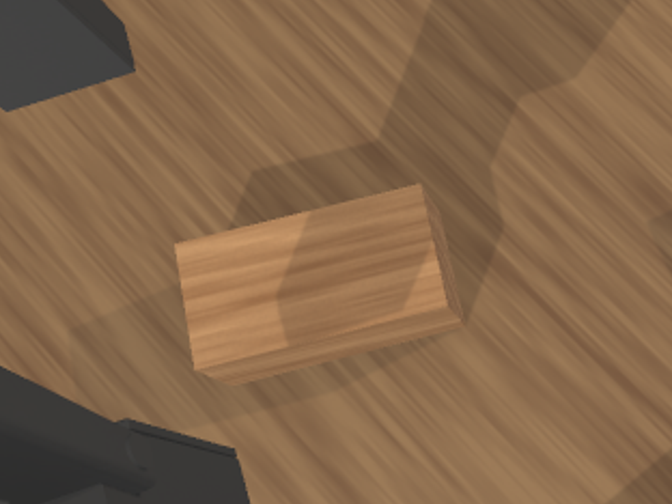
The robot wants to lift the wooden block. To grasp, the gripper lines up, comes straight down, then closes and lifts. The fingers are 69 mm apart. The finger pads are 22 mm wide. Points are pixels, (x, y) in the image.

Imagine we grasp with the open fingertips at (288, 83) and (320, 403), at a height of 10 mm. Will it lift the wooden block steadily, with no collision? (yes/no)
yes
